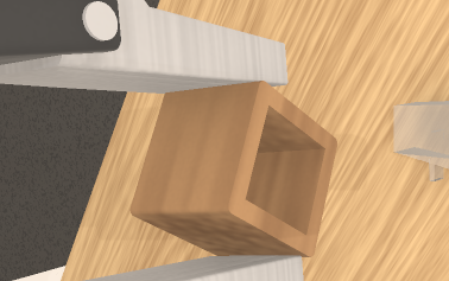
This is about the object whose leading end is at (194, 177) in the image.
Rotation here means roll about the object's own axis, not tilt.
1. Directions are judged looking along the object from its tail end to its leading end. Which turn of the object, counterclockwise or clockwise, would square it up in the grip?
counterclockwise
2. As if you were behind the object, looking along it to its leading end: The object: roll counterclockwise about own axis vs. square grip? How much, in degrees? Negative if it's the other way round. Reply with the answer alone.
-26
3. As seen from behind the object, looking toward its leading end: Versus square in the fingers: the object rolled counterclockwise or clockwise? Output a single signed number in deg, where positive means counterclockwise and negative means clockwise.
-26
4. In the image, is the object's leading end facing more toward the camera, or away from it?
away
